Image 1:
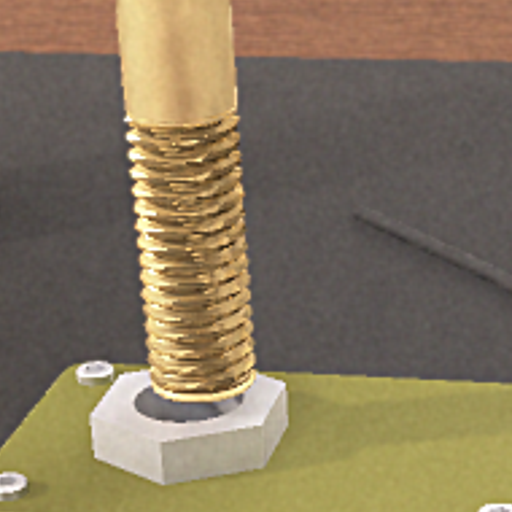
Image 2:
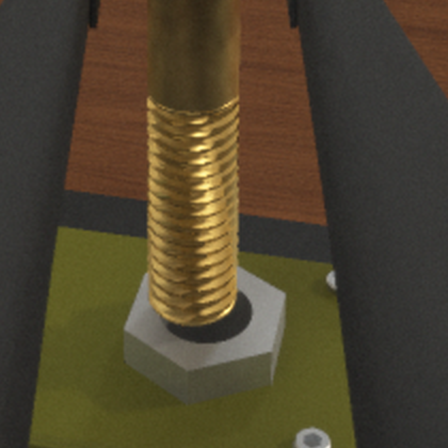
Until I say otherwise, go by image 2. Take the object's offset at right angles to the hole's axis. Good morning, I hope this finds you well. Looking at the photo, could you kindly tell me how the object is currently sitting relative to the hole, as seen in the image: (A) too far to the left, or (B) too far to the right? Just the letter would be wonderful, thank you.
A
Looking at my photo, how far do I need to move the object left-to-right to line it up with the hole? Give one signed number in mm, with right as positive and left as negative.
+1.8 mm
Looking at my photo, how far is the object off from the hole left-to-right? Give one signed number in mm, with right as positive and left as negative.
-1.8 mm
